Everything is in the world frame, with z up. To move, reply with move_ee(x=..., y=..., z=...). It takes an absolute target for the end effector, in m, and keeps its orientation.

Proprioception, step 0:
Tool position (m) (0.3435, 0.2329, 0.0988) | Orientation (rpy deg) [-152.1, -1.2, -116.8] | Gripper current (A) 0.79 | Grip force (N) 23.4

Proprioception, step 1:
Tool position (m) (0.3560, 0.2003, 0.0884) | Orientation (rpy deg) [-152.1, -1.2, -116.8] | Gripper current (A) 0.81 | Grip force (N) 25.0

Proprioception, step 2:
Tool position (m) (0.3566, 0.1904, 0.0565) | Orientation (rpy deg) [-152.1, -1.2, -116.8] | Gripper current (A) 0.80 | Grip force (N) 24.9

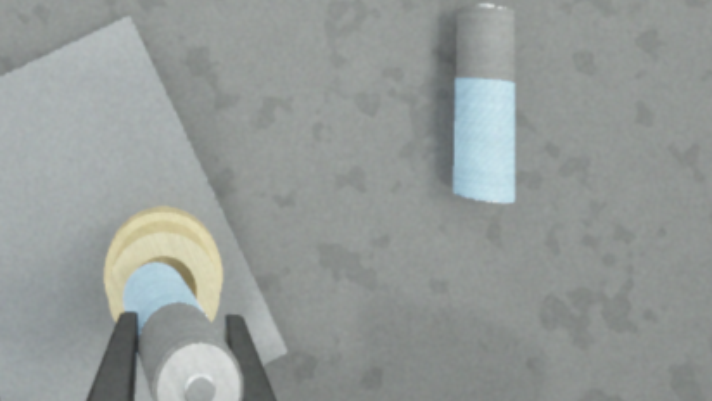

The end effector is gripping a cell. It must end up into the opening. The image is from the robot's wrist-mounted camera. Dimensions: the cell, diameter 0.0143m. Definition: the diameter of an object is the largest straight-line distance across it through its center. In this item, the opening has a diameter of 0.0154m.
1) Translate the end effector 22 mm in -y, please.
move_ee(x=0.3566, y=0.1684, z=0.0565)
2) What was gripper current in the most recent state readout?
0.80 A
